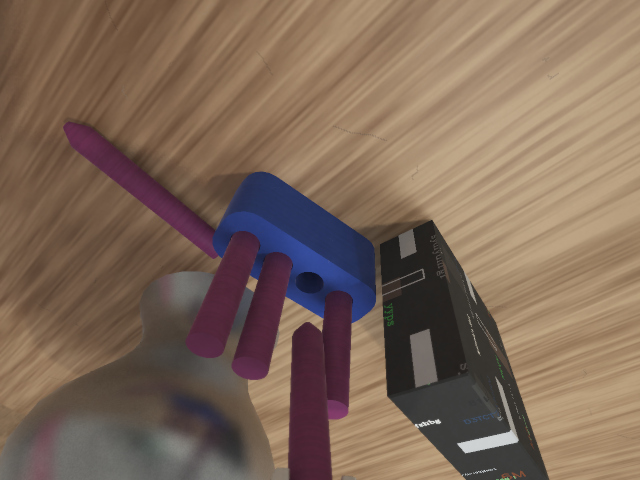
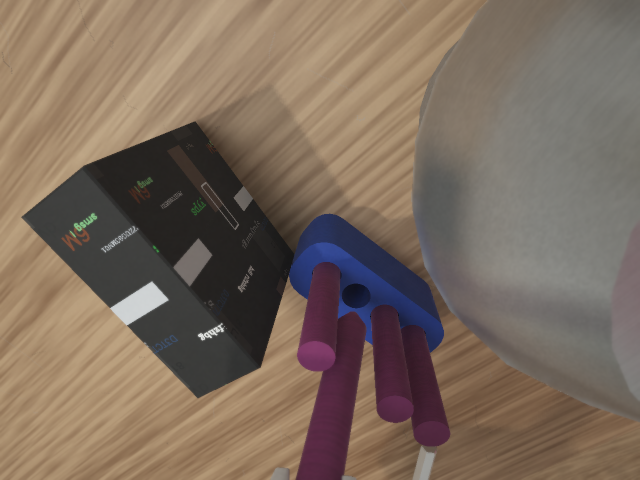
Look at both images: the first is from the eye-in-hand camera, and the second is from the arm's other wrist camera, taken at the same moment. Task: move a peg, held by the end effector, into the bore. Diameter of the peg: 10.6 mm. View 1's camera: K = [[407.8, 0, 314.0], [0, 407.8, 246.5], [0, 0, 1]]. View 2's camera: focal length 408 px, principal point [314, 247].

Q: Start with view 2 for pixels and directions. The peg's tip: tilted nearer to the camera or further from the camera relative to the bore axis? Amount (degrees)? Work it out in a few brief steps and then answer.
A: If it were straight, the peg would be seen about 34° from end-on
It's seen about 42° from end-on
Its back end leans 42 - 34 = 8° further from the camera, so its tip points nearer to the camera
Answer: nearer, 8°
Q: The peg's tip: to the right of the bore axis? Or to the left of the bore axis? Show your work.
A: Tip at [353, 315], bore at [356, 296]
Gap along the axis ≈ 18.3 mm
Pushed straight in, it lands at [353, 287]
Its miss has a component of 2.9 px to the left
Scale that way ≈ 2.61 px/mm
Offset = 2.9 / 2.61 = 1.1 mm
Answer: left
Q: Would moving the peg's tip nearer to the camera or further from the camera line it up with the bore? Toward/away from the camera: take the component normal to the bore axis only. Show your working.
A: View 2: tip at [353, 315], bore at [356, 296]
View 1: tip at [307, 325], bore at [309, 282]
Let g be the gap along the axis, d the offset away from view 2's camera, and s the offset to the right in view 2
s ≈ -1.1 mm
In view 2 it looks 6.4 mm out along the axis: 0.52 g + 0.85 d + 0.01 s = 6.4
In view 1 it looks 14.9 mm out along the axis: 0.67 g - 0.72 d + 0.14 s = 14.9
Solving: g = 18.4 mm, d = -3.7 mm
Answer: further
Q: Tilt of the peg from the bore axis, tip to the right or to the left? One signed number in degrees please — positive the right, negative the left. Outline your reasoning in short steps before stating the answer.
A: Tip at [353, 315]
50 mm back along its center line: [325, 452]
If it were straight, that would be at [352, 438]
The difference has a component of 27.7 px to the left
At about 4.24 px/mm, that's 27.7 / 4.24 = 6.5 mm
Its back end leans asin(6.5 / 50) = 7° that way, so its tip points to the right
Answer: +7
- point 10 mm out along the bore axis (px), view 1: [306, 301]
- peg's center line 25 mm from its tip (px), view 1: [308, 380]
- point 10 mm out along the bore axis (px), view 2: [356, 310]
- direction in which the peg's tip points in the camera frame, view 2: [0.21, -0.53, 0.82]
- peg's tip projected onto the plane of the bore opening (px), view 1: [312, 290]
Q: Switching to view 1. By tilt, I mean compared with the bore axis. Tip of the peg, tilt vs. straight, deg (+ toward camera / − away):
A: -9°
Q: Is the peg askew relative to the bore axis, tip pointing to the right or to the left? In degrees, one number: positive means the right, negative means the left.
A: -6
